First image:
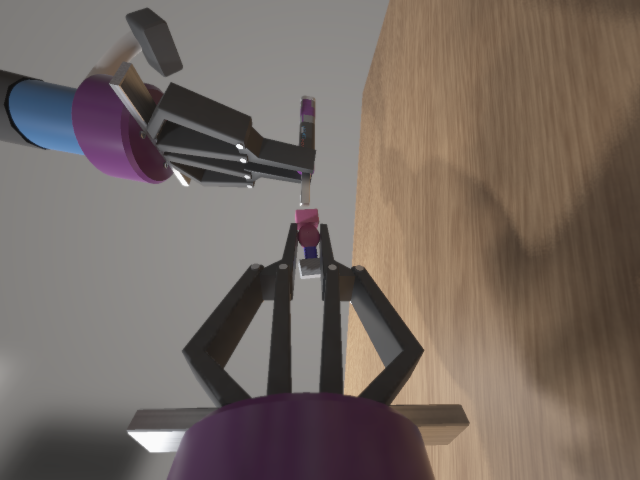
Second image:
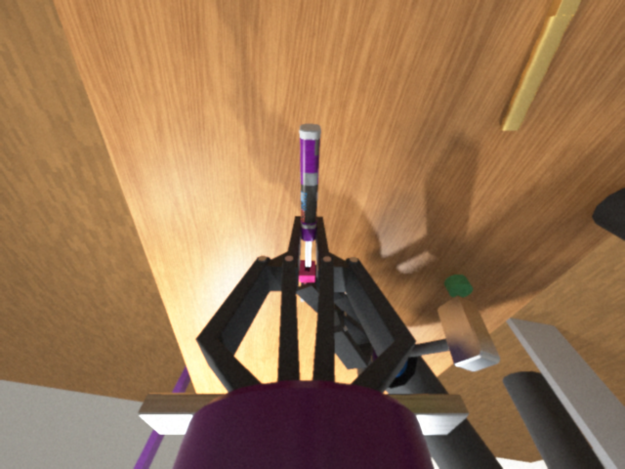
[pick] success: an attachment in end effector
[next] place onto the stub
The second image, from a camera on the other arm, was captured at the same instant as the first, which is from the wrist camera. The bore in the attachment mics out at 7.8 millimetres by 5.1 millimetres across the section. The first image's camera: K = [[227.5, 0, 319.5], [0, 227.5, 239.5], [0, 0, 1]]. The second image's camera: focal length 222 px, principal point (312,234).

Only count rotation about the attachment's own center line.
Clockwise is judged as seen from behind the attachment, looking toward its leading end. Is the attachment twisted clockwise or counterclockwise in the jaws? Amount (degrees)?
Clockwise, 5°
